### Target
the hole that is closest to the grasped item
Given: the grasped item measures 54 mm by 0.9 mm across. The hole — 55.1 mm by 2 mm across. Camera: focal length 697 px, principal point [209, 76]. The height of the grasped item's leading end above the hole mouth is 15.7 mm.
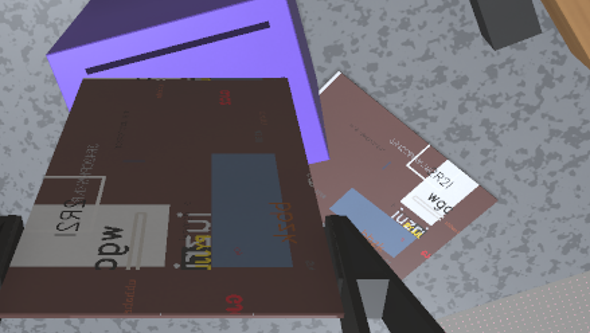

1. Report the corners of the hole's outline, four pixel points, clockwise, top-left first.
[86, 68], [267, 21], [269, 27], [88, 74]
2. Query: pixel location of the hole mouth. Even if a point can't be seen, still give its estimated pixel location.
[175, 48]
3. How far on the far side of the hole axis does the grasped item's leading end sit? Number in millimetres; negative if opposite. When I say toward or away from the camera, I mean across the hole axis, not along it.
+1.1
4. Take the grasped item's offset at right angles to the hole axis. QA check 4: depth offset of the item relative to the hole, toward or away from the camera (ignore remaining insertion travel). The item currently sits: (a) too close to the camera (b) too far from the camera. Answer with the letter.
b
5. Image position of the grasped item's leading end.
[185, 78]
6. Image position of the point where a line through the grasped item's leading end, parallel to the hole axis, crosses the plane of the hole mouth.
[191, 57]
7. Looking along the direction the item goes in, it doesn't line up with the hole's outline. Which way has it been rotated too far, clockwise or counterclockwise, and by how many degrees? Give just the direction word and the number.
clockwise 17
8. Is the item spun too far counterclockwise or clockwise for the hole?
Clockwise
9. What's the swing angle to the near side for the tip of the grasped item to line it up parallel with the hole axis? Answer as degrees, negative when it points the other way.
-1
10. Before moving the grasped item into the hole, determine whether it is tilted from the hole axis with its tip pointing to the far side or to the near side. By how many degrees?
near side, 1°
